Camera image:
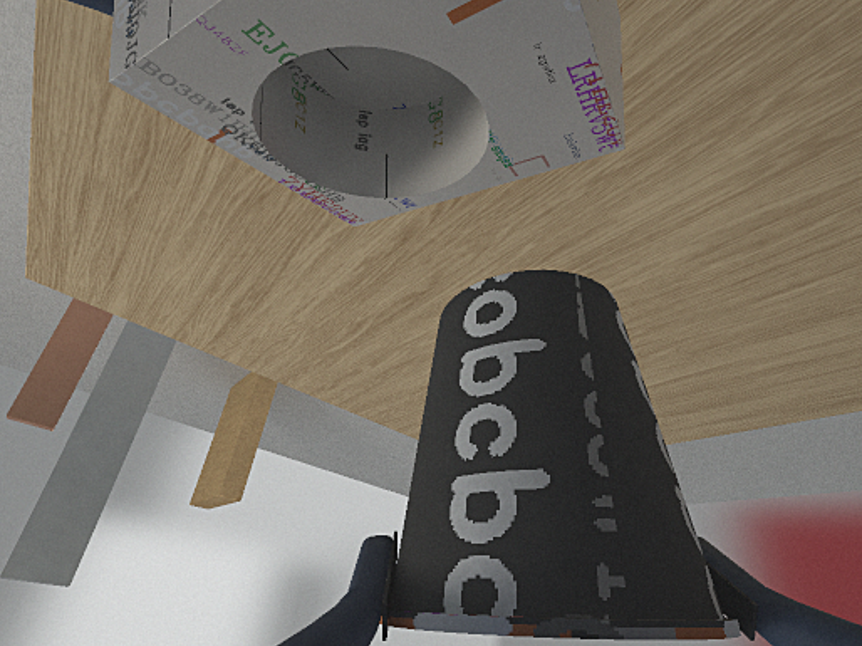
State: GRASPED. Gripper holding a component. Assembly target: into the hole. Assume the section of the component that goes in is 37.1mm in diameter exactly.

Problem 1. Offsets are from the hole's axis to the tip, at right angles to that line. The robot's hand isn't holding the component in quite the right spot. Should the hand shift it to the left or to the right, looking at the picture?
It should shift it to the left.
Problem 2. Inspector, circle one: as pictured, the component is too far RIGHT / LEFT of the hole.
Right
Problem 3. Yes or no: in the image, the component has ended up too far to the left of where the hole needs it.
No
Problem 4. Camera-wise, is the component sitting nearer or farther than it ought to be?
farther
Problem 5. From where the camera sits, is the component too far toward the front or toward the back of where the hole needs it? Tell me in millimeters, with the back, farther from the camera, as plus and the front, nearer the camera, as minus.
+12 mm
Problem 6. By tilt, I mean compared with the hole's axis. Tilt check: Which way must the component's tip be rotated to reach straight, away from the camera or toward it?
The tip must be rotated 18° toward the camera.
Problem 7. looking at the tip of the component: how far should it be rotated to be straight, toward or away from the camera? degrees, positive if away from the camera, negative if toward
-18°
